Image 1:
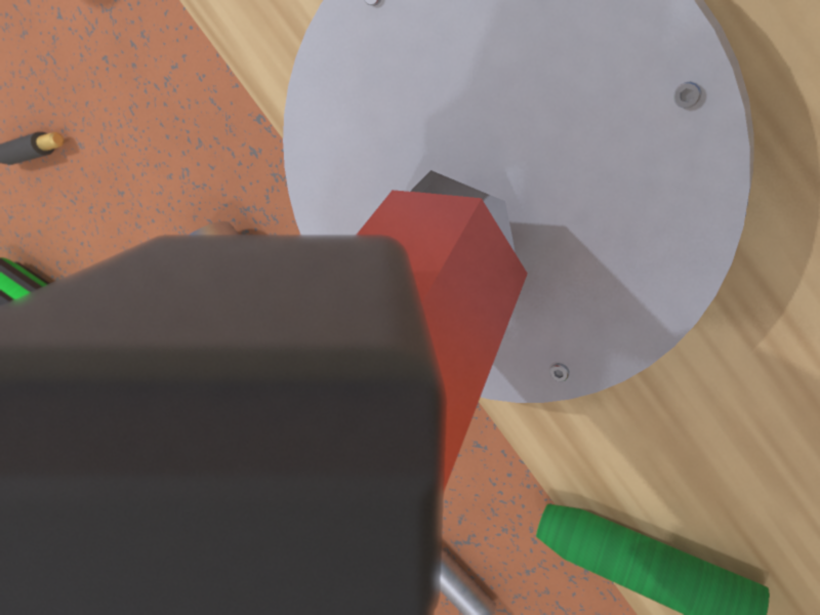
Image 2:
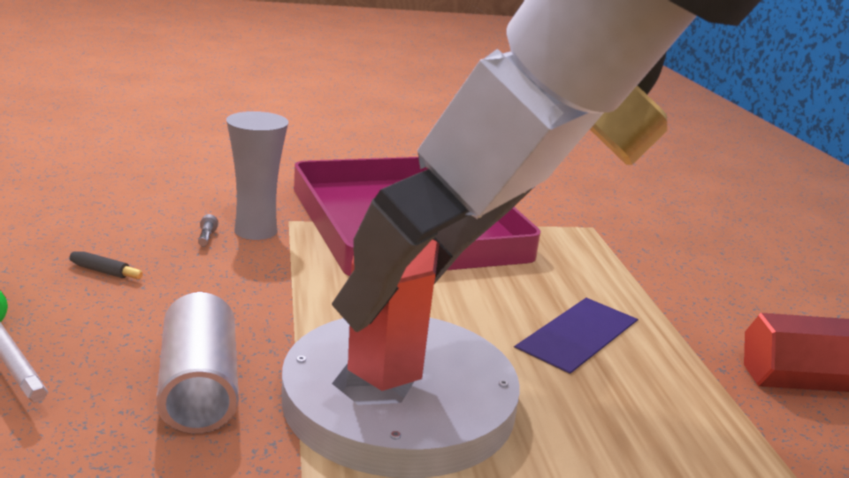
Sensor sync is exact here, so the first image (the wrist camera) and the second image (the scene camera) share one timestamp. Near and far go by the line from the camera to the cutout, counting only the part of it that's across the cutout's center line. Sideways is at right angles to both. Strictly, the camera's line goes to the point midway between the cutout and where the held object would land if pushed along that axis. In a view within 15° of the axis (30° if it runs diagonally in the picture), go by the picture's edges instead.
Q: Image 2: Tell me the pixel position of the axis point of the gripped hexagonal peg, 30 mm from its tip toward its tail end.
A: (391, 313)
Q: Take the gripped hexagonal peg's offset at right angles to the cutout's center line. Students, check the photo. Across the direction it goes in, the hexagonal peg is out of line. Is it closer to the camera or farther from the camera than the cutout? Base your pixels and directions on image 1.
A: Closer
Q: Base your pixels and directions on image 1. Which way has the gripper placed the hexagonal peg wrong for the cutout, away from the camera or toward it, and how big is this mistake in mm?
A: Toward the camera, 5.2 mm.
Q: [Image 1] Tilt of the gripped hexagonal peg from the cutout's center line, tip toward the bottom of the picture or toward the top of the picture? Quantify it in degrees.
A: up, 15 degrees
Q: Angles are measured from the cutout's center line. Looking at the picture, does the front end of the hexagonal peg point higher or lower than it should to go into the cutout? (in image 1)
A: higher
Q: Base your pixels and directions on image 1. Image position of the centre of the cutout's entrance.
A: (449, 248)
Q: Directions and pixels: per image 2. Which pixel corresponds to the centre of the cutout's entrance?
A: (373, 381)
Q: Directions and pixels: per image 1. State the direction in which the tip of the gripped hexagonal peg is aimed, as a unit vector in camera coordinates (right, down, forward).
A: [0.36, -0.61, 0.71]
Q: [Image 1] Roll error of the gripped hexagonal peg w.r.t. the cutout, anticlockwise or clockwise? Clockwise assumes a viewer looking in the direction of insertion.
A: anticlockwise
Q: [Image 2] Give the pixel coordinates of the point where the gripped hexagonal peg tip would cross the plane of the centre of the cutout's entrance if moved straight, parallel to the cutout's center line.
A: (385, 383)
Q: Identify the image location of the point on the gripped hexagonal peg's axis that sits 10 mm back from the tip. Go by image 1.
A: (427, 284)
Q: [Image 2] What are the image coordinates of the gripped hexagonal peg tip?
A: (387, 359)
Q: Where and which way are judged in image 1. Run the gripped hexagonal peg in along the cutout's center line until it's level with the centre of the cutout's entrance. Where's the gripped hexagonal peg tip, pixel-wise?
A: (466, 241)
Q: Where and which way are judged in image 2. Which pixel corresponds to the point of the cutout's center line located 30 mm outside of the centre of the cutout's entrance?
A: (378, 325)
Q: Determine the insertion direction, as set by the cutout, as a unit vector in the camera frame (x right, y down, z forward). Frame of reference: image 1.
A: [0.49, -0.39, 0.77]
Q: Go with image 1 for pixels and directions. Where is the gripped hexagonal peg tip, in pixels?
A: (442, 258)
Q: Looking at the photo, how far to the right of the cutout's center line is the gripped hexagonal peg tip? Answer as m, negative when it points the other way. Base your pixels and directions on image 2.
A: 0.0053
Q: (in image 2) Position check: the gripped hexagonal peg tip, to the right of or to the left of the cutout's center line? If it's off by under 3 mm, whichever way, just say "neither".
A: right
